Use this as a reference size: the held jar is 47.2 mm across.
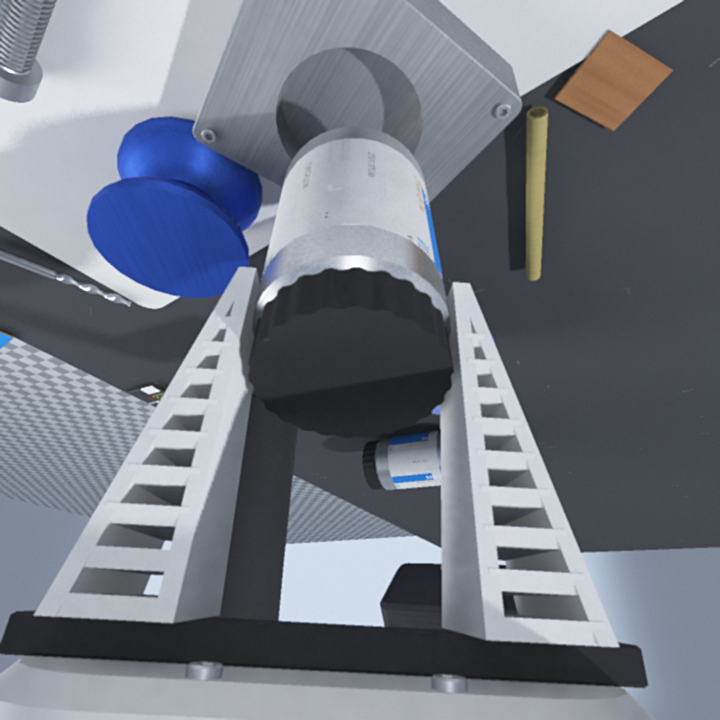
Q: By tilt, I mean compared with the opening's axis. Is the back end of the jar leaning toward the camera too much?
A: Yes
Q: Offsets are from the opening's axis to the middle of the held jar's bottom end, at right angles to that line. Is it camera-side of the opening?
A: No.
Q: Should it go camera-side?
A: Yes.
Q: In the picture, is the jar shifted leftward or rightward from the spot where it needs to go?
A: It's shifted rightward.
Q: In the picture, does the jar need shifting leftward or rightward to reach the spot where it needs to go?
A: It needs shifting leftward.
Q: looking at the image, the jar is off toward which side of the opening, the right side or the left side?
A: the right side
